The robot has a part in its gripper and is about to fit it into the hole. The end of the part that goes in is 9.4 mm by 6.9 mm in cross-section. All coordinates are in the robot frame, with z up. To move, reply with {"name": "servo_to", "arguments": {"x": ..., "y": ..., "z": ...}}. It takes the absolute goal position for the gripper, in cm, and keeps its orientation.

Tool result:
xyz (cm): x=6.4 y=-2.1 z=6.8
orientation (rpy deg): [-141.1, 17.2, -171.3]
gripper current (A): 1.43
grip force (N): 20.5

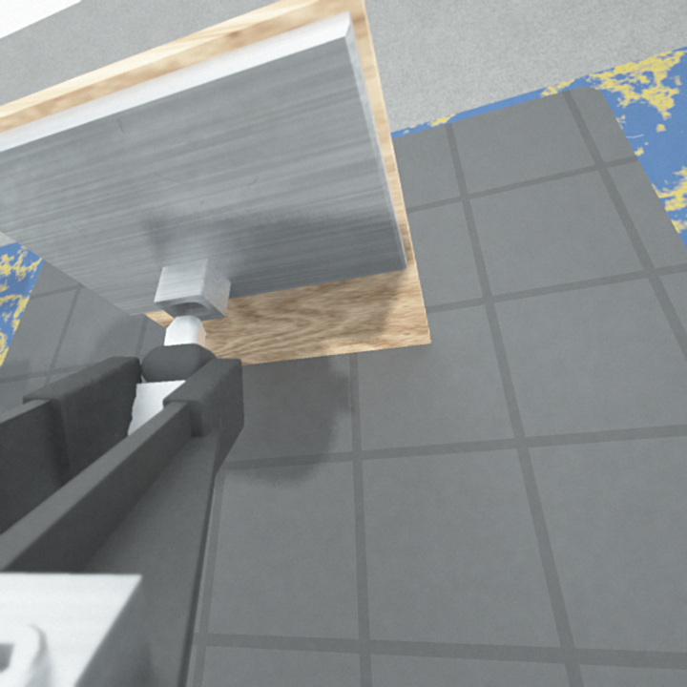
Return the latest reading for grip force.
20.5 N
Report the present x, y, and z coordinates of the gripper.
x=6.4 y=-2.1 z=6.8
